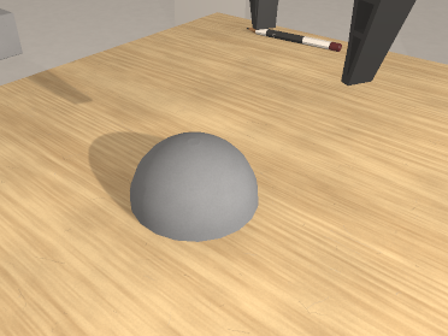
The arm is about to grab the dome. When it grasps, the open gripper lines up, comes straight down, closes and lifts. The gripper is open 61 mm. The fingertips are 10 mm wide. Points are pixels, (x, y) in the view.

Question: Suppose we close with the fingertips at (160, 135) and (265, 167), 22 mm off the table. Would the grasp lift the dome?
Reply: No.
